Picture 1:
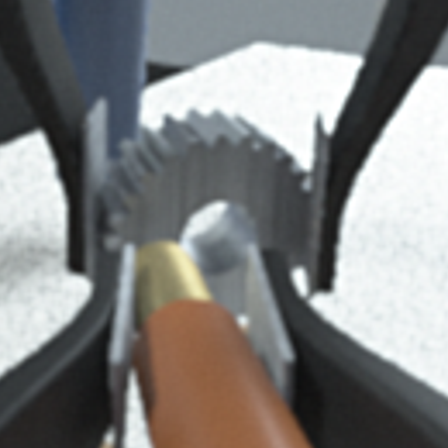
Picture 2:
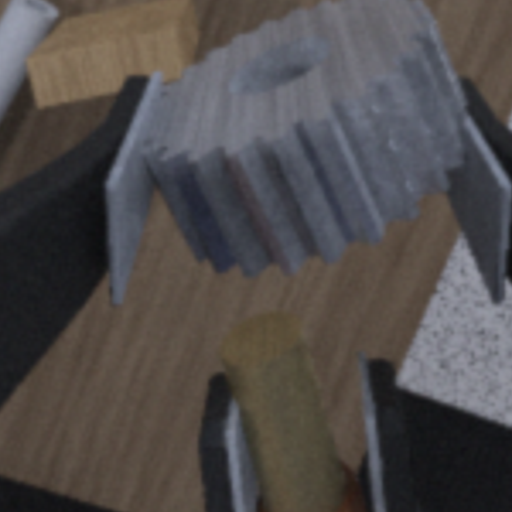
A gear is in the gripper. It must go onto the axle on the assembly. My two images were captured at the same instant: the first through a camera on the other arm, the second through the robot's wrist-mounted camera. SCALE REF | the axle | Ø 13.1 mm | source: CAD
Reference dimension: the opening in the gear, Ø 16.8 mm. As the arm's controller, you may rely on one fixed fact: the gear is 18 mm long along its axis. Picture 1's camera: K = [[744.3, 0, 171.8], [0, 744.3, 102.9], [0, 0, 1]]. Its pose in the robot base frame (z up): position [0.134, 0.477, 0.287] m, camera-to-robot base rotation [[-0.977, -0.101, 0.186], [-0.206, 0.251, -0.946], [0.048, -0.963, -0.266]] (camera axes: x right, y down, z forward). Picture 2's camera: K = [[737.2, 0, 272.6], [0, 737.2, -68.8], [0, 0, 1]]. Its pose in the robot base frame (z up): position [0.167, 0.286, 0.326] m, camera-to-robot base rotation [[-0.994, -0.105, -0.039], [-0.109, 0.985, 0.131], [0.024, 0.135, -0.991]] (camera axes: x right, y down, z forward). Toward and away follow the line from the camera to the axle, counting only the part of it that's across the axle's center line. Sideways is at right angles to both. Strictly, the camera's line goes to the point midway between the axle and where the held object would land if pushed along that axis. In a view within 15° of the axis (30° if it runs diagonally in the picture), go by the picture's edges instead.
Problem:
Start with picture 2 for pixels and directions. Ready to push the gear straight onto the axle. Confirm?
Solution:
Not yet. Tilt the gear's rear end 9° right and 7° away from the camera, pivoting on its leading end. Move the gear 16.5 mm left. Then slide it straight on.
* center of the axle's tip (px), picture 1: (159, 277)
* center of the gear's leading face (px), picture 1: (219, 239)
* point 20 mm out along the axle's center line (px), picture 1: (143, 236)
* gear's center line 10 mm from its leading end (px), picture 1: (203, 218)
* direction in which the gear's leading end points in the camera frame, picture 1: [0.30, 0.31, -0.90]
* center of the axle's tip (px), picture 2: (260, 337)
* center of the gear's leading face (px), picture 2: (324, 164)
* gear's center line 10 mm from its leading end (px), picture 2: (299, 108)
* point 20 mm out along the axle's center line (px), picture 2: (225, 213)
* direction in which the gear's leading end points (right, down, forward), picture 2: [0.40, 0.90, 0.18]
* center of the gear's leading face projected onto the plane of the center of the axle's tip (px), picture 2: (363, 301)
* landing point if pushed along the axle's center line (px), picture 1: (249, 284)
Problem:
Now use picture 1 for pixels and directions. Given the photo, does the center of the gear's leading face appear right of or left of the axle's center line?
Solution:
right
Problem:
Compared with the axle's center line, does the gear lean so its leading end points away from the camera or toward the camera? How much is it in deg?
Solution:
11° away
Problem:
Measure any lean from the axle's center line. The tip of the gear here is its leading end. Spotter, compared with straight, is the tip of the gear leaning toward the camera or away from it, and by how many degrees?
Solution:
Away from the camera, 11°
